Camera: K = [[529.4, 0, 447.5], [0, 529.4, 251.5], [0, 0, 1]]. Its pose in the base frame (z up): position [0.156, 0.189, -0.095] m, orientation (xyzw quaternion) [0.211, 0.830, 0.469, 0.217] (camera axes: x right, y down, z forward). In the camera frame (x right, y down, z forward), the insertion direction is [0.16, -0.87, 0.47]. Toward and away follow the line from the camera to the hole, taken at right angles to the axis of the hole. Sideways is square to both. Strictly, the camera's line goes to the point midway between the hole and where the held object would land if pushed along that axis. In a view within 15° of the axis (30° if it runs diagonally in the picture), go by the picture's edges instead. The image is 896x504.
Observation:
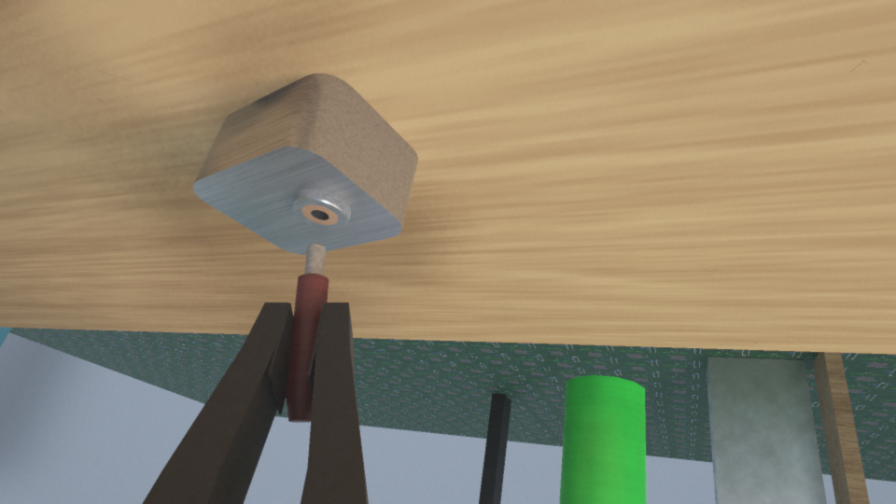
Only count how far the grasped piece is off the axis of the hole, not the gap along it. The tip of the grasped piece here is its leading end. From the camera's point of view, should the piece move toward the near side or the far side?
Toward the far side.
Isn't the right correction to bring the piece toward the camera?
No
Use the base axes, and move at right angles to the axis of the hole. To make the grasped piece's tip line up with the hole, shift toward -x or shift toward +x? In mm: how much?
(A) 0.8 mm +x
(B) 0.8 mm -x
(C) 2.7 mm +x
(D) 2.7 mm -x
C
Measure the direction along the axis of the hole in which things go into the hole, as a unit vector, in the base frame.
[0.00, 0.00, -1.00]
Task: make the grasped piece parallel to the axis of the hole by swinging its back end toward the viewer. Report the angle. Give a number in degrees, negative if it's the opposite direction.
0.3
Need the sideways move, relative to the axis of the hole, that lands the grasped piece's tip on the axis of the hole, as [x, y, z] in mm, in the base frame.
[2.7, -0.4, 0.0]
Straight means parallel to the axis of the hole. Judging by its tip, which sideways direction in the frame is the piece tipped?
Left
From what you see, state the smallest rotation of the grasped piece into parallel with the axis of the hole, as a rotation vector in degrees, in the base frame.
[9, 6, 0]
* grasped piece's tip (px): (316, 245)
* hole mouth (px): (320, 215)
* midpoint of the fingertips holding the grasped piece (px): (310, 322)
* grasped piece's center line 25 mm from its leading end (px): (309, 325)
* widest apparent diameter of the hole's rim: 19 px
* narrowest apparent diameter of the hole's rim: 9 px
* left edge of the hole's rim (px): (310, 212)
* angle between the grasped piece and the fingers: 27.0°
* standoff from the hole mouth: 11.4 mm
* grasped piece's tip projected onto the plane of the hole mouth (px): (326, 214)
